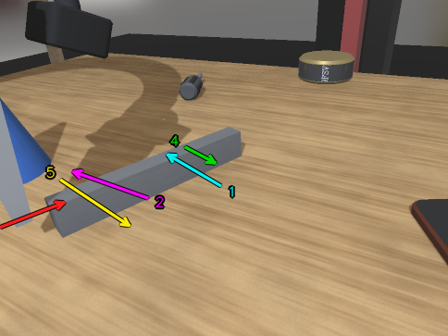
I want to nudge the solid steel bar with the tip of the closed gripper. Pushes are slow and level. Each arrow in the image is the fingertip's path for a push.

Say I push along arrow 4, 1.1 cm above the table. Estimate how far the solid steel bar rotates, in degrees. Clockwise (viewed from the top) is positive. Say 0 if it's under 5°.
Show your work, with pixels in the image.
The push goes from (185, 147) to (214, 162).
In the image, it goes mostly right.
The center of mass is at (159, 173).
The push's line passes above the center of mass.
Pushing right, above the center of mass, turns it clockwise.
Answer: 19
